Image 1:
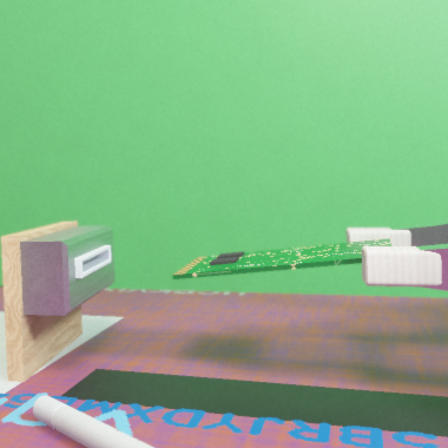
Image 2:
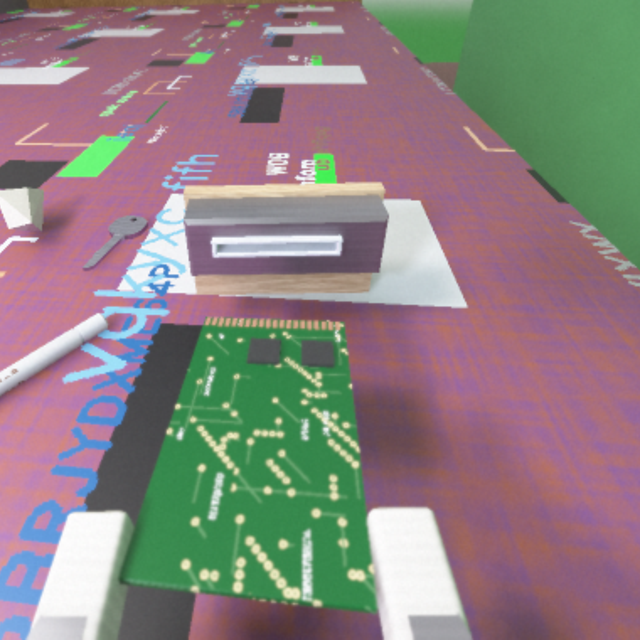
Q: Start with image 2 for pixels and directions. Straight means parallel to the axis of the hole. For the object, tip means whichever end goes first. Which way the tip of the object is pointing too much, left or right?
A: It points too much to the right.

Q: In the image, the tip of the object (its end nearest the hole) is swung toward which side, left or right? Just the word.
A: right

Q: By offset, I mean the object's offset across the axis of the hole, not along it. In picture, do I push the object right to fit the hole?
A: Yes

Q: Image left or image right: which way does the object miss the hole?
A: Image left

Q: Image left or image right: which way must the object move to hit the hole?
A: Image right

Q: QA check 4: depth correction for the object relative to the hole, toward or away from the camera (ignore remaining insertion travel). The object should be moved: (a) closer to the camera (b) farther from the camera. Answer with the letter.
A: a

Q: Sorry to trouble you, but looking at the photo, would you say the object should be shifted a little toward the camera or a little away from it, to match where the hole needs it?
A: toward

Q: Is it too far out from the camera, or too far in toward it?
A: Too far out from the camera, 2.4 mm.

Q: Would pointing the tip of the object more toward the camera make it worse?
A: No
